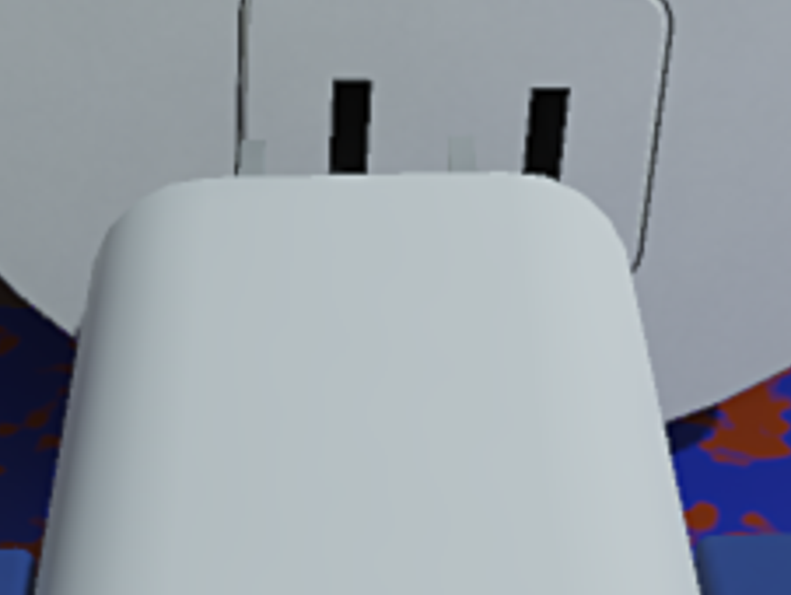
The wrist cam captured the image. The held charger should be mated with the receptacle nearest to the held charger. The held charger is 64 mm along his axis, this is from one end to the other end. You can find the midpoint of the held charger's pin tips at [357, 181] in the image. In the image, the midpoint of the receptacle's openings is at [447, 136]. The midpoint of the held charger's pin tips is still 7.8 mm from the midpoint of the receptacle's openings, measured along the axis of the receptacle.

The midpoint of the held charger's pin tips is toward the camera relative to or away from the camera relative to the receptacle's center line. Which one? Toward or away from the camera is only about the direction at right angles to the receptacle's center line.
toward

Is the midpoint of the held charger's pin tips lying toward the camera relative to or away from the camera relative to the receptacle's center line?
toward
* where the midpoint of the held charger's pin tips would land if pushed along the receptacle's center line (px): [356, 128]
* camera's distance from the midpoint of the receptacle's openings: 15.5 cm
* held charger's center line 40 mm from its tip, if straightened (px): [364, 553]
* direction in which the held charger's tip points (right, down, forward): [-0.01, -0.58, 0.82]

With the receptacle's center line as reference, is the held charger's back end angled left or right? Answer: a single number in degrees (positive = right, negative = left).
0.0

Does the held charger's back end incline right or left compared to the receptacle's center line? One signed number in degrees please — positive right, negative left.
0.0

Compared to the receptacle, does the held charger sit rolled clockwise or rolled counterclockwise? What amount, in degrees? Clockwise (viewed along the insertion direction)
counterclockwise, 3.9°

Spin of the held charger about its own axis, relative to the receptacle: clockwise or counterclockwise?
counterclockwise
